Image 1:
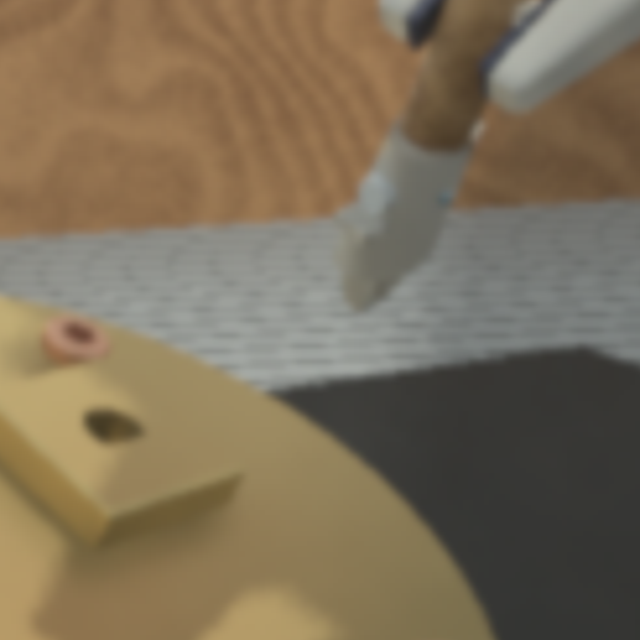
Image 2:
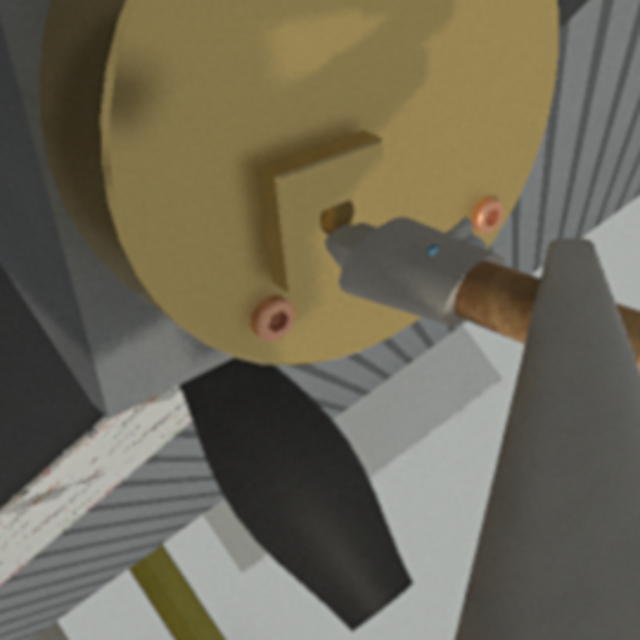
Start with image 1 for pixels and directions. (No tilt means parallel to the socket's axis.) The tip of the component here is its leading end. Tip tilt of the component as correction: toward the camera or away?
As correction, the tip should be tilted 9° toward the camera.
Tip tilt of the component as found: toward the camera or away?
As found, the tip is tilted 9° away from the camera.
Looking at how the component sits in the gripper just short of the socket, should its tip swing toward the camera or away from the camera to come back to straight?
Its tip should swing 9° toward the camera.
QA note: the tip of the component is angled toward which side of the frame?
Right
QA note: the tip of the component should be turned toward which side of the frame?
Left
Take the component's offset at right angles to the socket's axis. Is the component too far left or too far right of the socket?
right
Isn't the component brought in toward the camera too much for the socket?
No
